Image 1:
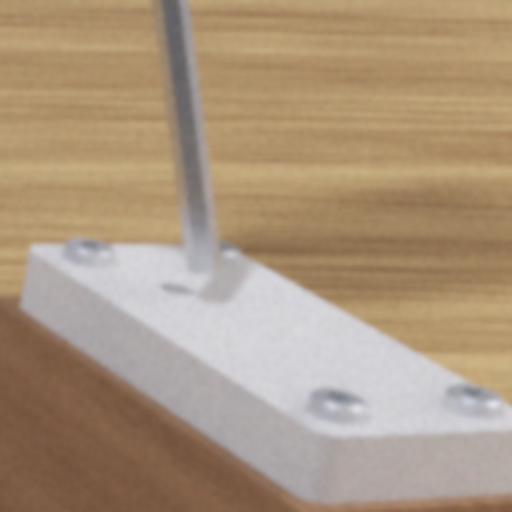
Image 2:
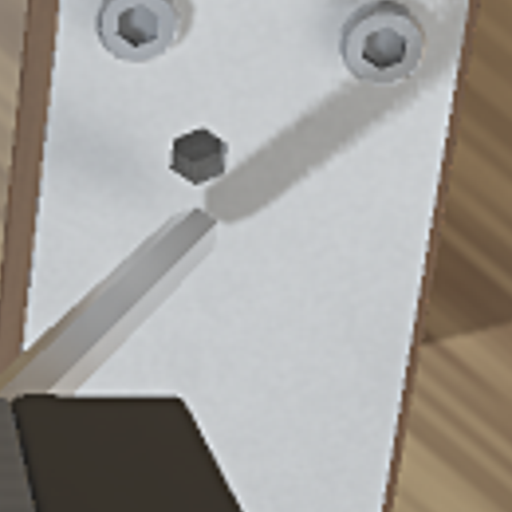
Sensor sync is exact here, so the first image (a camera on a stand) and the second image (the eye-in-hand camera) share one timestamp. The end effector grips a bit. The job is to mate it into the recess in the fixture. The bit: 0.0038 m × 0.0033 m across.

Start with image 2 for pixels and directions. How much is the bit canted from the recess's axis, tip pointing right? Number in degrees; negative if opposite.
14

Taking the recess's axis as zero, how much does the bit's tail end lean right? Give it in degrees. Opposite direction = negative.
-14

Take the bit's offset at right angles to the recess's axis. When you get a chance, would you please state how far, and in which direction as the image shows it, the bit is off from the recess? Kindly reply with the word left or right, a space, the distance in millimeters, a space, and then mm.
left 0.9 mm

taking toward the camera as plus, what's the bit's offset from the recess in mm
-4.3 mm

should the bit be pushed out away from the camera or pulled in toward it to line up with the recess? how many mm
pulled in toward the camera, 4.3 mm

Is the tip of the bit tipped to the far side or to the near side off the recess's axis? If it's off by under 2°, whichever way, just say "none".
far side

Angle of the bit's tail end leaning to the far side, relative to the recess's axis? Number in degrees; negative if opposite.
-11
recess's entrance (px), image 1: [176, 289]
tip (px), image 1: [204, 270]
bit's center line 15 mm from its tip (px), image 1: [187, 137]
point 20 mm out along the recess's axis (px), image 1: [209, 113]
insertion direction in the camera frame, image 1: [-0.16, 0.96, 0.24]
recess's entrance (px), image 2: [199, 156]
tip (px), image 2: [194, 231]
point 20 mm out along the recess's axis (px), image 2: [210, 265]
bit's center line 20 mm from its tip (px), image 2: [125, 298]
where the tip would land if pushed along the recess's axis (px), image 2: [192, 212]
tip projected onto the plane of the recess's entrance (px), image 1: [198, 302]

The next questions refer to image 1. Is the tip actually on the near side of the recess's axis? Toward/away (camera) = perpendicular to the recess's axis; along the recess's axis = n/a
yes

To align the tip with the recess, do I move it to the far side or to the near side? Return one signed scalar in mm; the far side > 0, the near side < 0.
3.5

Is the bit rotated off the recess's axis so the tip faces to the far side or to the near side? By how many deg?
3° to the far side

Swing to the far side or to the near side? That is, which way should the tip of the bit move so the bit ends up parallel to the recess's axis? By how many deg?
3° to the near side
